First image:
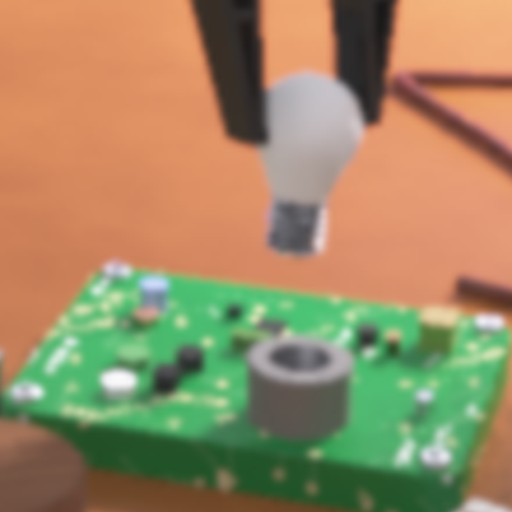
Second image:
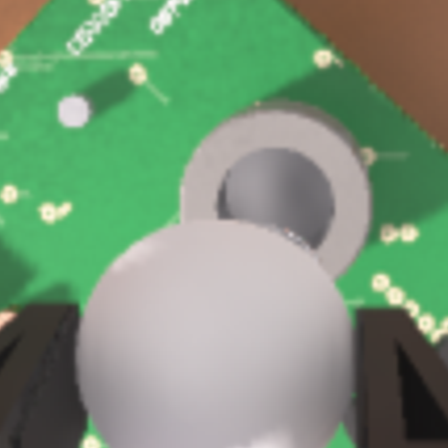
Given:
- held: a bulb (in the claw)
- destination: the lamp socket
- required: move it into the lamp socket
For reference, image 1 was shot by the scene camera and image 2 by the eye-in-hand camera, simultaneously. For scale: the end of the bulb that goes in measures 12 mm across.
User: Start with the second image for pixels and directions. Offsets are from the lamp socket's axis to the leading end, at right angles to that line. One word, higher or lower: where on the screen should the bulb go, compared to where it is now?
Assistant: higher
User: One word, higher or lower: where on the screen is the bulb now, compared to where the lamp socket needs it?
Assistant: lower
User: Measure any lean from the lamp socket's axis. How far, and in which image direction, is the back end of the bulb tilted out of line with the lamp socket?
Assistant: 6° to the left
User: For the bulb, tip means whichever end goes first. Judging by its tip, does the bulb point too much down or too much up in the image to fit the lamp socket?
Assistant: up
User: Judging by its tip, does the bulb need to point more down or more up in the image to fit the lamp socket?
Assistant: down
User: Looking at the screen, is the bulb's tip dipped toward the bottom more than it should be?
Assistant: No
